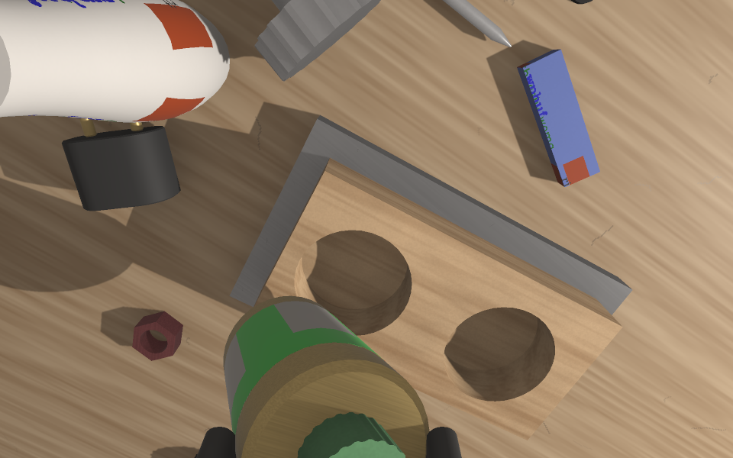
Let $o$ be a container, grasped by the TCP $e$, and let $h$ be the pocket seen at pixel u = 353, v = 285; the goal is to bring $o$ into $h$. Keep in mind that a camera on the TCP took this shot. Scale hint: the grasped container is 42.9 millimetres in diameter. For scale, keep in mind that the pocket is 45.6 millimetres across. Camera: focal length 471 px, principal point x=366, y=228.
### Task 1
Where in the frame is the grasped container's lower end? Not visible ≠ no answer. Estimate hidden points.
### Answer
x=285, y=353
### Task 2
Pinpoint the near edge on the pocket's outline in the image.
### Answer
x=364, y=231
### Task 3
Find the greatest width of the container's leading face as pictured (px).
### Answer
112 px
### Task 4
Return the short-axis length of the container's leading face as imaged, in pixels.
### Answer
101 px
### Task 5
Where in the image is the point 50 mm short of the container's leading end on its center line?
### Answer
x=318, y=414
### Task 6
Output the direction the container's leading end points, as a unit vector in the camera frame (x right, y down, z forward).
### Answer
[-0.33, -0.06, 0.94]
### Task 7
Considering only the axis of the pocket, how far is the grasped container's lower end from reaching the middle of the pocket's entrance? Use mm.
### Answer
20 mm
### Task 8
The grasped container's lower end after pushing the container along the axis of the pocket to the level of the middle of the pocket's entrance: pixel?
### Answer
x=293, y=323
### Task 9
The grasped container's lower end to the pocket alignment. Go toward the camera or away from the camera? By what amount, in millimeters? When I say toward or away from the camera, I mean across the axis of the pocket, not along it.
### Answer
Toward, 21 mm
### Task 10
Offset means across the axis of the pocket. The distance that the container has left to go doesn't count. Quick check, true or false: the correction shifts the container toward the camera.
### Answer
True
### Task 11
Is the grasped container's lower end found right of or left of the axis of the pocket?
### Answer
Left
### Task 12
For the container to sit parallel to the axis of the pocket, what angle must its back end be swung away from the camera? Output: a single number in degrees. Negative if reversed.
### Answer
19.6
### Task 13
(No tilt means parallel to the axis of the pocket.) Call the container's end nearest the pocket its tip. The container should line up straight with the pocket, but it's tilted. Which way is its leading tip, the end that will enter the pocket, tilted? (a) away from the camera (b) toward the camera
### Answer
a
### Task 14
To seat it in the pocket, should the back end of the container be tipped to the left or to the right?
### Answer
left
